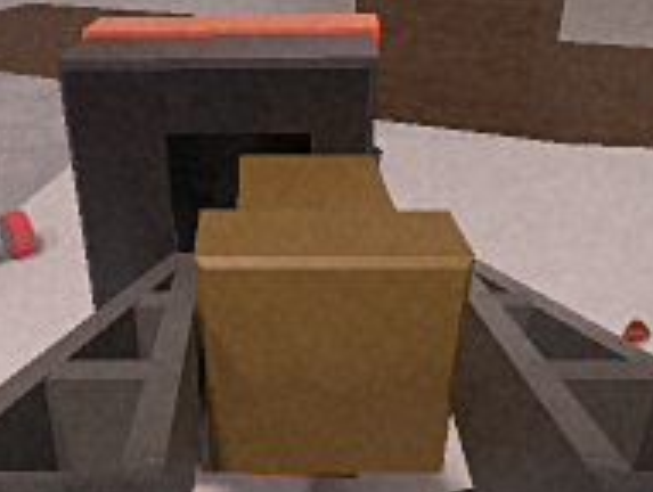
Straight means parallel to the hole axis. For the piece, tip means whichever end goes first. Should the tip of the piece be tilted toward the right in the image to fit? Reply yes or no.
yes
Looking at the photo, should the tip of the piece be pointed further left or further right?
It should be pointed further right.
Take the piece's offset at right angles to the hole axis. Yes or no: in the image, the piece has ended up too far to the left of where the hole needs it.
No
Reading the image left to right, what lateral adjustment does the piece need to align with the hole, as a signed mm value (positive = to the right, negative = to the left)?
-11.0 mm
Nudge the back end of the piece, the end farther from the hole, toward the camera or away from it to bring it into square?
Away from it
